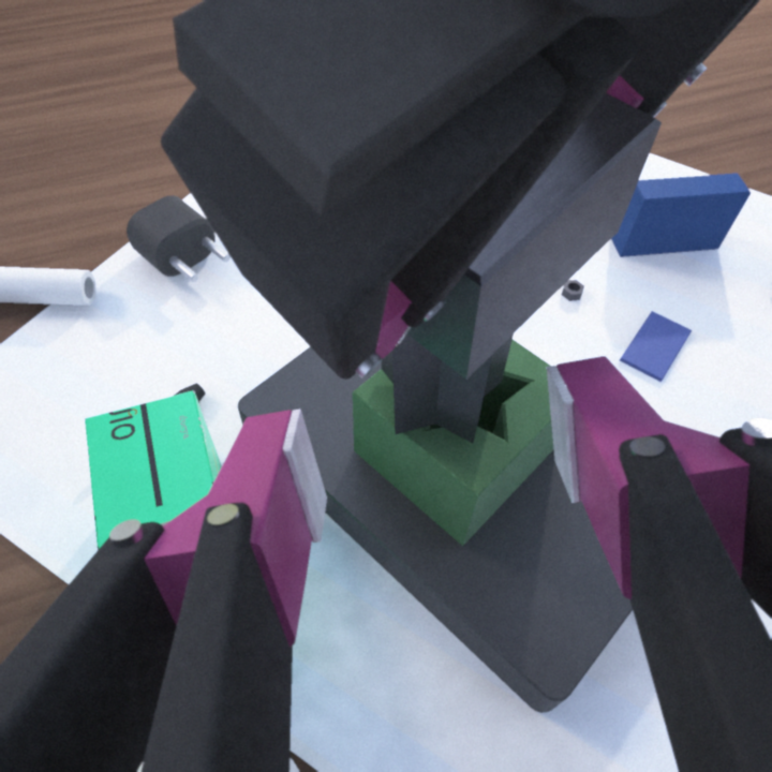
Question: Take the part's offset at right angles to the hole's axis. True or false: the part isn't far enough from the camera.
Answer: True
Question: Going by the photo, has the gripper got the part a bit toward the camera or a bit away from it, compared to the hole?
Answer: A bit toward the camera, 5.1 mm.
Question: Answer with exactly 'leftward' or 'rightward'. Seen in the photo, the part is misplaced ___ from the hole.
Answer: leftward
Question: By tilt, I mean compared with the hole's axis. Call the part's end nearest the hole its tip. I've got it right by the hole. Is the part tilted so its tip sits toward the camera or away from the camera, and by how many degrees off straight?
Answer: Tip away from the camera, 6°
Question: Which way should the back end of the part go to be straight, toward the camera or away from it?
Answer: Away from the camera, by 6°.
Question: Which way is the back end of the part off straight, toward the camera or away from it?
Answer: Toward the camera, by 6°.
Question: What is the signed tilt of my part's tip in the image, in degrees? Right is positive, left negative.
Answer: 2°
